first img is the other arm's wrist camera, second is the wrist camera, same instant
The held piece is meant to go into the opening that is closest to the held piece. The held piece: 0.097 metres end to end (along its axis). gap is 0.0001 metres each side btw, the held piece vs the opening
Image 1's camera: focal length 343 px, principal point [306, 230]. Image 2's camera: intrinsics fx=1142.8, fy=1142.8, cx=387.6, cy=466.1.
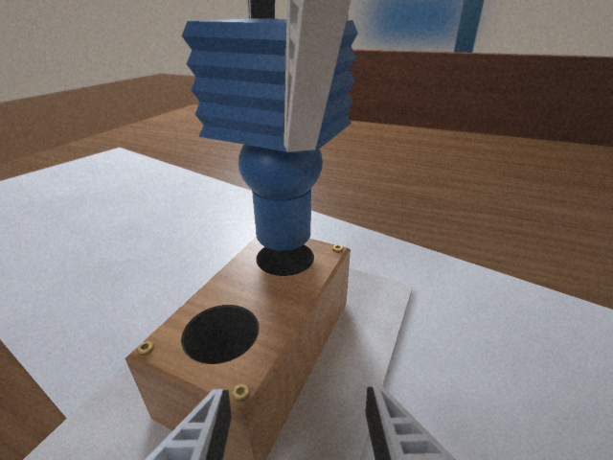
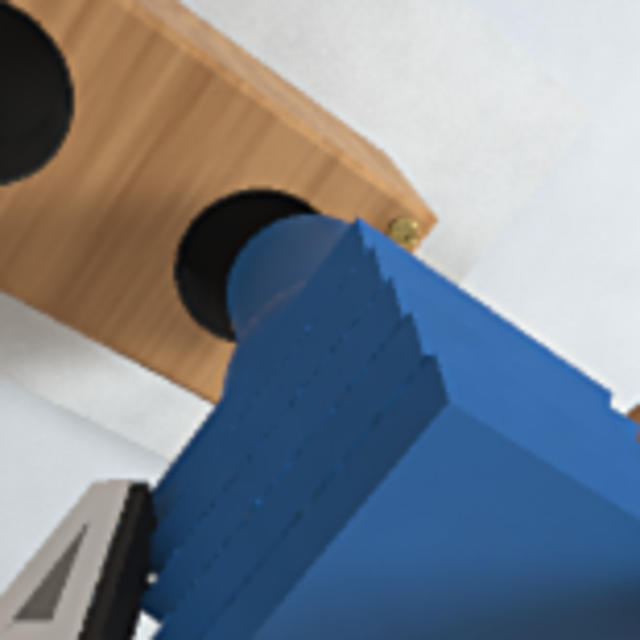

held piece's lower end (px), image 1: [283, 235]
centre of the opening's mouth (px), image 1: [285, 257]
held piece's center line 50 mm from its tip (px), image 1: [279, 142]
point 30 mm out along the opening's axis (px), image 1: [282, 206]
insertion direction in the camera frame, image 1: [0.00, 0.85, 0.53]
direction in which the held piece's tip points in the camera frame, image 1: [0.00, 0.84, 0.54]
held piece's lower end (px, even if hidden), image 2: [308, 289]
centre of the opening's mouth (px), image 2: [258, 269]
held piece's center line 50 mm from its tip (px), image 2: [367, 433]
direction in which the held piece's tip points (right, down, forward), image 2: [-0.22, -0.53, 0.82]
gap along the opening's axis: 8.9 mm
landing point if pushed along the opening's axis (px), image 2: [299, 270]
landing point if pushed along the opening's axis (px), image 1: [284, 249]
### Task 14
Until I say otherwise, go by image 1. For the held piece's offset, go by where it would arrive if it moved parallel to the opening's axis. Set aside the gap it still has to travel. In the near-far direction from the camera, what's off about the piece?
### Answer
It's too far from the camera.
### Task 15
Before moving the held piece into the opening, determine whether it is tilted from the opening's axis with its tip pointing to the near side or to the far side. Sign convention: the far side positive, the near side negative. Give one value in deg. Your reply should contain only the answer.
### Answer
1
